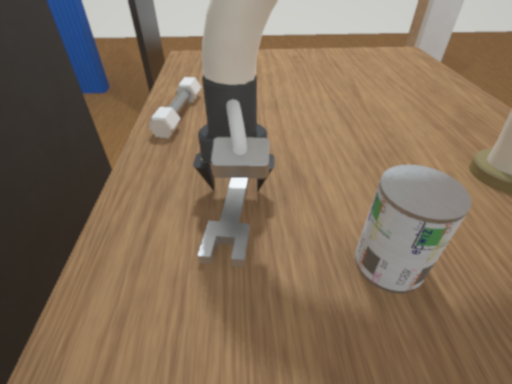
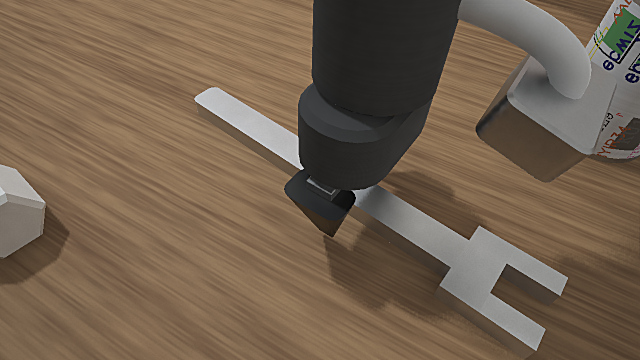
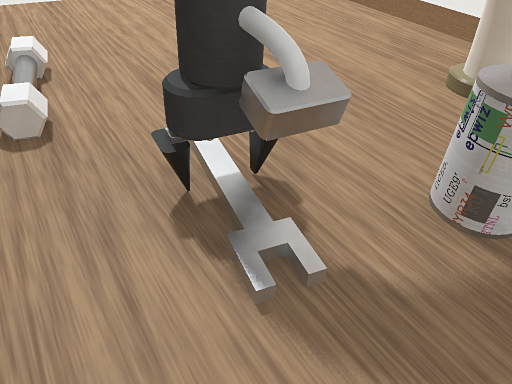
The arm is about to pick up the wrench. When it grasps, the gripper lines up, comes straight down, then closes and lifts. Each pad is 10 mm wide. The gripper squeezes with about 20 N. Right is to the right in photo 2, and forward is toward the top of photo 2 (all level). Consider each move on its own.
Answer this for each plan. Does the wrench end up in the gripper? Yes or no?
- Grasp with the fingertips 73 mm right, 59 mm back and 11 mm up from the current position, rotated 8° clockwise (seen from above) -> No
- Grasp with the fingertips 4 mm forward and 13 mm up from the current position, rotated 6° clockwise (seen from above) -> No
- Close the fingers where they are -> Yes
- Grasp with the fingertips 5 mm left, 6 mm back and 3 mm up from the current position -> Yes
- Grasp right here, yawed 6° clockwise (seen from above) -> Yes
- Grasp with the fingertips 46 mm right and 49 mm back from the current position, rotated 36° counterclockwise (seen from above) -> No
